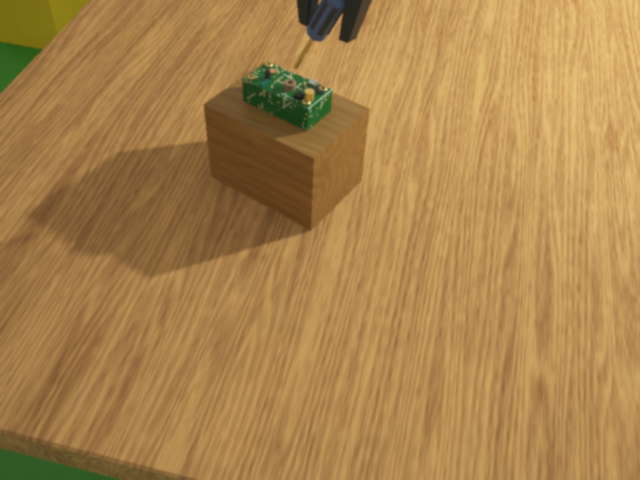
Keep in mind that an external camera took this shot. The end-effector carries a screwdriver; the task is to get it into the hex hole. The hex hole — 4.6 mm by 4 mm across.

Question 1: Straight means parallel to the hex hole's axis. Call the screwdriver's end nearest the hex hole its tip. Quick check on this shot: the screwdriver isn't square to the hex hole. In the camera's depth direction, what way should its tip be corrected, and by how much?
Toward the camera, 16°
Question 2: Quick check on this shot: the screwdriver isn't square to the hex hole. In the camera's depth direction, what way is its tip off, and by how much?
Away from the camera, 16°
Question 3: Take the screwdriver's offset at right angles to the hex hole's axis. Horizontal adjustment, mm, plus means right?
-4.2 mm
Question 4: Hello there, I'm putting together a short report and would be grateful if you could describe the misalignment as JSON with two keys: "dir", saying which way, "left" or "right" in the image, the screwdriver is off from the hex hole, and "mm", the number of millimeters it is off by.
{"dir": "right", "mm": 4.2}
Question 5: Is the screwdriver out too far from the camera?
Yes
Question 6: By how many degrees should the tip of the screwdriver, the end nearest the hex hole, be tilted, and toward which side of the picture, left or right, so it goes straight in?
21° to the right
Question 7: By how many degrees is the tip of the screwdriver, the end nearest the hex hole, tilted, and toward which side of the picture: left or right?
21° to the left
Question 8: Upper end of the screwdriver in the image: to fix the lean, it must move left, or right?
left
